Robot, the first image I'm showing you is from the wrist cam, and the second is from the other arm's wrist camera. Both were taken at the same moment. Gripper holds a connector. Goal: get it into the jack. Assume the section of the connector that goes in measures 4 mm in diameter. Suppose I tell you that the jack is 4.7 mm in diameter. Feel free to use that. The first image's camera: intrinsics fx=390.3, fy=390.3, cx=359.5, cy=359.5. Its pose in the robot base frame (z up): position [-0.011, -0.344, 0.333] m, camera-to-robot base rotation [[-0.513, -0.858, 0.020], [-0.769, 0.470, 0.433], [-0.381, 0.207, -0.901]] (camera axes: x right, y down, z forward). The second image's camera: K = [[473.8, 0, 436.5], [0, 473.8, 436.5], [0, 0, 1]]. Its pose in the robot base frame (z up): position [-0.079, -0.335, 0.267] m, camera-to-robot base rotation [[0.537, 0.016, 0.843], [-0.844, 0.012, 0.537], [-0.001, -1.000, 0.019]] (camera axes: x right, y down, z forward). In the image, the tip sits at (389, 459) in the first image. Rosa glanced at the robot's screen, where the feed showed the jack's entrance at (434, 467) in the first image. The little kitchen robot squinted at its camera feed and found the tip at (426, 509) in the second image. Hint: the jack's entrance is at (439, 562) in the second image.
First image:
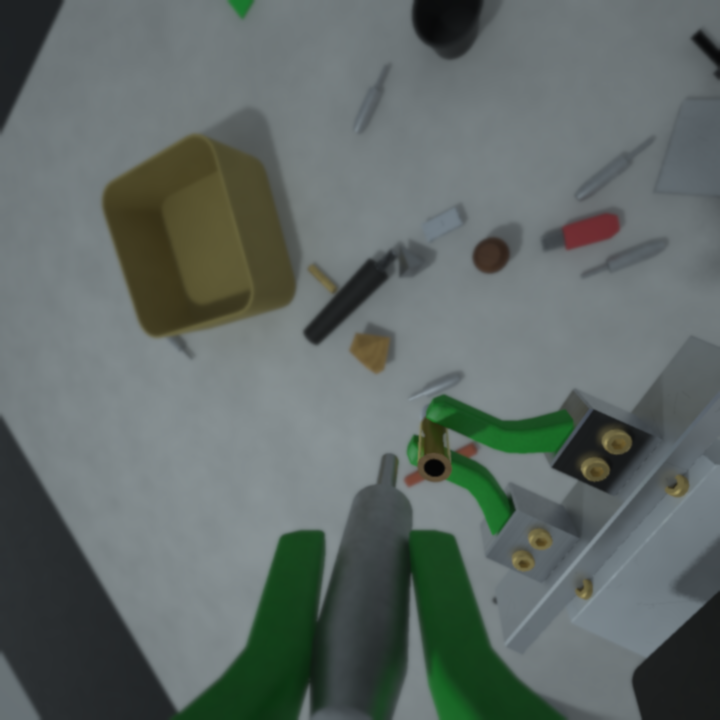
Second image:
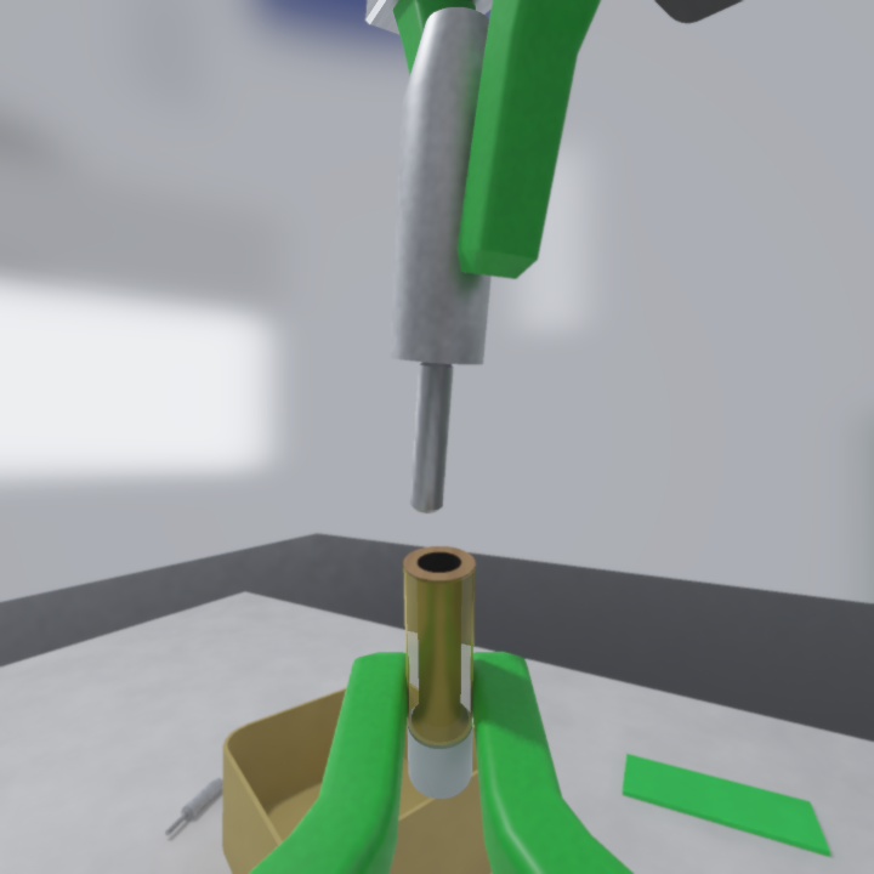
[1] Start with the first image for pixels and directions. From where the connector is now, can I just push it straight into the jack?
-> No. Swing the connector's back end 4.3 degrees farther from the camera, pivoting on its tip. Shift the connector 10 mm right and 2 mm farther from the camera. Then push it straight in.
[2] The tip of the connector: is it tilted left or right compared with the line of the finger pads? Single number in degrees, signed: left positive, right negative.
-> -8.0
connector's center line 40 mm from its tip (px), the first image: (363, 628)
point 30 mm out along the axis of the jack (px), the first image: (436, 586)
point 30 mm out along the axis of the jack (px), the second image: (437, 254)
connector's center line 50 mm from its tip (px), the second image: (459, 38)
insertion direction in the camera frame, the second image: [0.01, 0.98, 0.22]
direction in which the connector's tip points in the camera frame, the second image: [-0.07, 0.98, 0.21]
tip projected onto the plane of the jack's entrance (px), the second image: (426, 524)
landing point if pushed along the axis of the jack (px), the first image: (390, 454)
